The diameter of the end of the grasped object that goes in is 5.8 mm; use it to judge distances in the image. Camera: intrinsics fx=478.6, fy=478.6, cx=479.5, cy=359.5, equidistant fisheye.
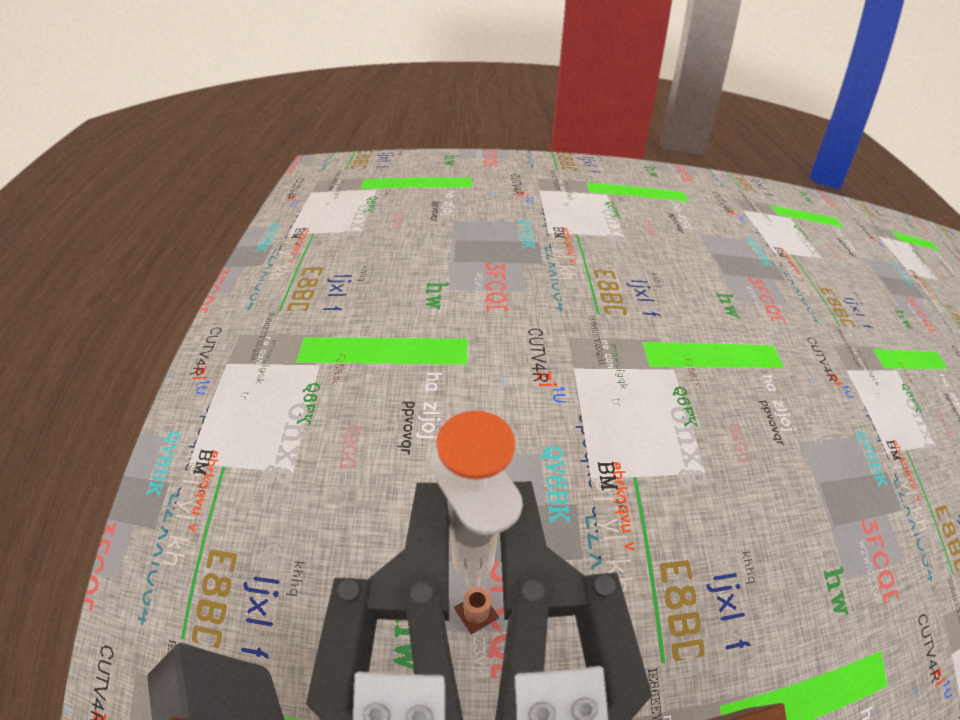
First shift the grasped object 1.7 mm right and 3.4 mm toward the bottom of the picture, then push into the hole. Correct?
Not yet. Swing the grasped object's tail end 3 degrees toward the bottom of the picture, pivoting on its leading end. Then make that move, and push it straight in.
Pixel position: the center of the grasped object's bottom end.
(472, 583)
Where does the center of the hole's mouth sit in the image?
(477, 599)
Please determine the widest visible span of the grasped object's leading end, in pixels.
14 px
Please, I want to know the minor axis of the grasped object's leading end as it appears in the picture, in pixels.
12 px
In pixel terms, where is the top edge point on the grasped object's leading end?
(472, 577)
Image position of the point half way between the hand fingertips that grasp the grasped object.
(474, 493)
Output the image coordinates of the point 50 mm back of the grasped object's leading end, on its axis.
(474, 523)
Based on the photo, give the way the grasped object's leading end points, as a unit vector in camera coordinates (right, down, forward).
[-0.02, 0.70, 0.71]
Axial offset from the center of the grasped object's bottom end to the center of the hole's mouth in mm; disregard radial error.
Unclear from nearly end-on: probably 0 to 19 mm. A look from the side would settle it.
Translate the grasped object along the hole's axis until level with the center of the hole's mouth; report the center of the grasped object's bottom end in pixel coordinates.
(472, 591)
